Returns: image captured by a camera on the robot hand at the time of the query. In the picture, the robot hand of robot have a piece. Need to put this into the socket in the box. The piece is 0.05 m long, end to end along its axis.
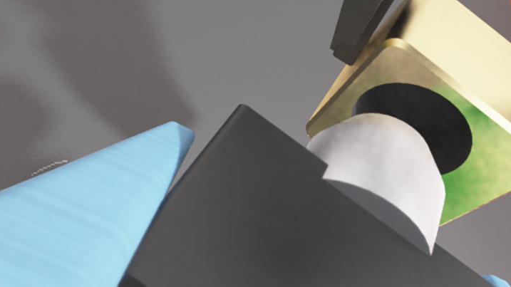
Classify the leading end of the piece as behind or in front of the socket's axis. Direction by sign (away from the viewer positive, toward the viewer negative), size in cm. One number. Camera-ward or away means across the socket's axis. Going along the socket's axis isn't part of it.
-0.66
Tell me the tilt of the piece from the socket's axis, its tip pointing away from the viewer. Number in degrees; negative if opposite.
-1
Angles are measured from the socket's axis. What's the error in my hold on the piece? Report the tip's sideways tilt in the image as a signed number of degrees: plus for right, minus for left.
-2°
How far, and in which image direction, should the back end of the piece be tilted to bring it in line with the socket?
2° to the left
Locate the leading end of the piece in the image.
(382, 149)
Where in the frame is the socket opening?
(408, 132)
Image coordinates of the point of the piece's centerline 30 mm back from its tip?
(332, 275)
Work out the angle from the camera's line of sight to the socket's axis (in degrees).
44°
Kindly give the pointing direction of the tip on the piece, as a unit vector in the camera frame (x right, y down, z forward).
[0.40, -0.60, 0.69]
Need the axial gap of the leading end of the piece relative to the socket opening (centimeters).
1.48 cm
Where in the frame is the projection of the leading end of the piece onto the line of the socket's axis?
(390, 175)
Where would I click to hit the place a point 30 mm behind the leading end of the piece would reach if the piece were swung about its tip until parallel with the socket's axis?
(327, 271)
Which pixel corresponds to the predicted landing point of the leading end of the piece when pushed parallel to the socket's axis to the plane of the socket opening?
(401, 107)
